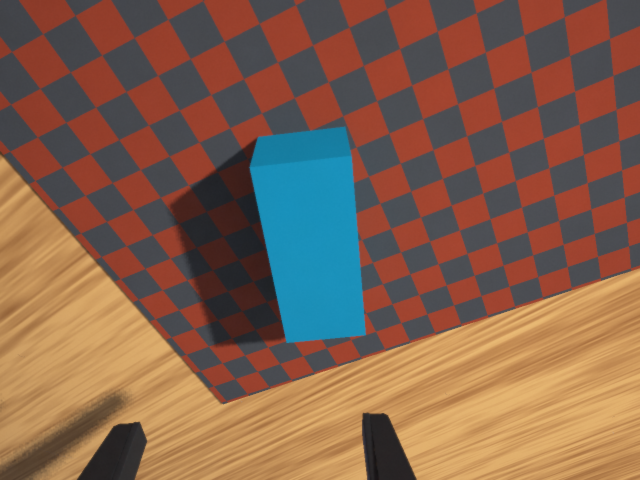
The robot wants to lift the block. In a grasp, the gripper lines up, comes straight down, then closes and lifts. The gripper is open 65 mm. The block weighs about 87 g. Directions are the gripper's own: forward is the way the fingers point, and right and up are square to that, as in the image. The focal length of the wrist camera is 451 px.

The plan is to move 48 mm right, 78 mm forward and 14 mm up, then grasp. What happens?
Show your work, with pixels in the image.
Open fingertips: [304, 244] and [456, 238]
Their height above the table: 17 mm
Way in: a finger hits the block at [301, 272].
Answer: A finger hits the block on the way in.

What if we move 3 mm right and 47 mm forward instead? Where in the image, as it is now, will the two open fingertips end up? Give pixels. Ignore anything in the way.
[189, 321] and [357, 315]

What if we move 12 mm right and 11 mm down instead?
[191, 451] and [399, 442]

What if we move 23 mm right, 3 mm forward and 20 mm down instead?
[230, 458] and [428, 450]
